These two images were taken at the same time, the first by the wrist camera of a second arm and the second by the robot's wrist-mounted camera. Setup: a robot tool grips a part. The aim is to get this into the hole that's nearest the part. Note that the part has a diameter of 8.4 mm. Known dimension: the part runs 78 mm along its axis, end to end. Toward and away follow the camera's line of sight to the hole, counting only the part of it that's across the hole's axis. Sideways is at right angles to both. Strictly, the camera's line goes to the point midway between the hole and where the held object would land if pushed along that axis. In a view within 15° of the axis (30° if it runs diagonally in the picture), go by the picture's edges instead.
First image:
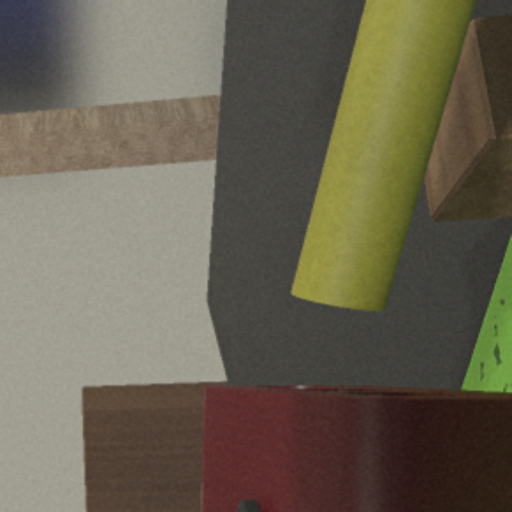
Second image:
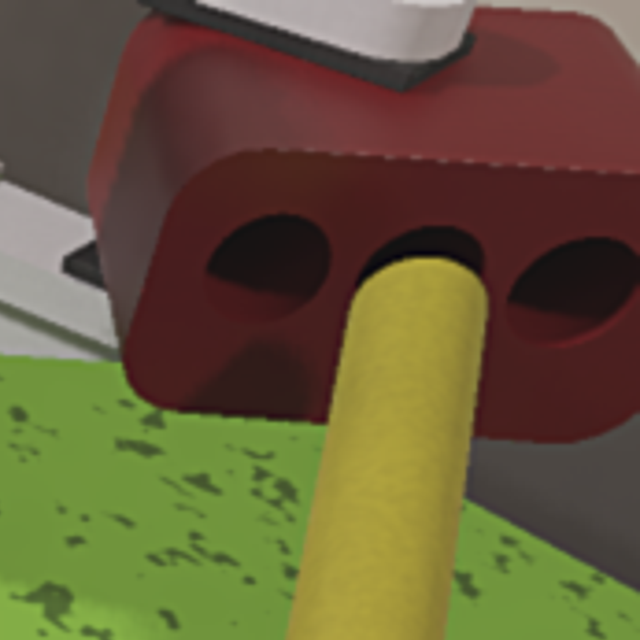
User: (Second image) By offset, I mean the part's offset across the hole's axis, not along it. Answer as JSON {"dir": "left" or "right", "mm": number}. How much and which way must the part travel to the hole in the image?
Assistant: {"dir": "right", "mm": 1}

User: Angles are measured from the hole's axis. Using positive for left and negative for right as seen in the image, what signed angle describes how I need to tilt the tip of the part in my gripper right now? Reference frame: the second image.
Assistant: 16°

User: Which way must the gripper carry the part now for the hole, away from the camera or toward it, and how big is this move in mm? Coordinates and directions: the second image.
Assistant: Away from the camera, 3 mm.

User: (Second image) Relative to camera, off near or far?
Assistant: Near

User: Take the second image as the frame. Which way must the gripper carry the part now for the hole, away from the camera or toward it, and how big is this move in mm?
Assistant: Away from the camera, 3 mm.
